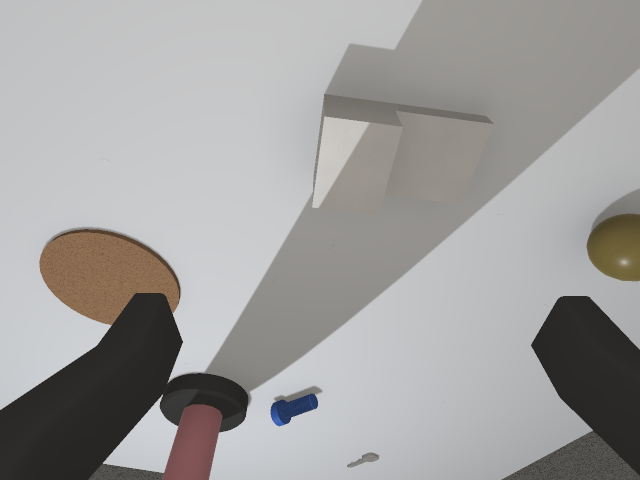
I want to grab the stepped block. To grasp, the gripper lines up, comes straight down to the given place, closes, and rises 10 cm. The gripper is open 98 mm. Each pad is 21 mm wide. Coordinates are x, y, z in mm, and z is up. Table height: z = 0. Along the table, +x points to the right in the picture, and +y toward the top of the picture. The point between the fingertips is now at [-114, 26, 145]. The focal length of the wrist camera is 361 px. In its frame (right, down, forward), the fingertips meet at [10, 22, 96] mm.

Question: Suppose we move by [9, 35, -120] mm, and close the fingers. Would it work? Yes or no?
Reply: No

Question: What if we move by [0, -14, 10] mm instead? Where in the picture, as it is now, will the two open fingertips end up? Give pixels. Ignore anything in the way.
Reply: [176, 384] and [540, 387]

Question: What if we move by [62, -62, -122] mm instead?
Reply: [358, 234] and [512, 235]

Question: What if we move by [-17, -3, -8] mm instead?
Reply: [129, 304] and [468, 306]

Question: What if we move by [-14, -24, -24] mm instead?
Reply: [173, 312] and [446, 314]
